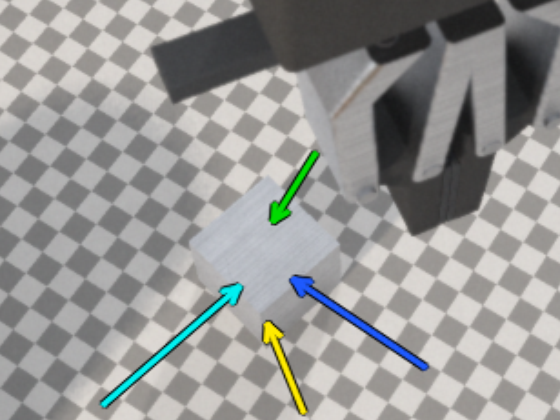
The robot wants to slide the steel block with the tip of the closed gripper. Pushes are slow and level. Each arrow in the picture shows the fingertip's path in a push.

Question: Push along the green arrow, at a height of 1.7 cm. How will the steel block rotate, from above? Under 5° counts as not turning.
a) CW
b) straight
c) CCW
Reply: c

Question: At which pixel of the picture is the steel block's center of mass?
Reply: [267, 262]

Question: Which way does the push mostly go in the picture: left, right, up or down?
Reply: down
